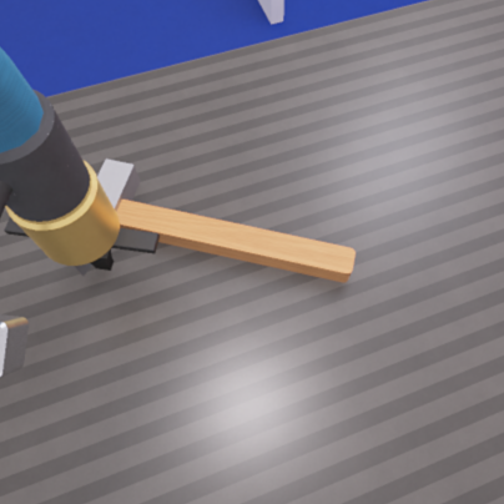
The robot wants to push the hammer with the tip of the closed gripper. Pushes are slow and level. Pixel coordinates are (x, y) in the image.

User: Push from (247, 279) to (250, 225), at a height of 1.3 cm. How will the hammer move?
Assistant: It slides, and turns counterclockwise by about 15° (seen from above).
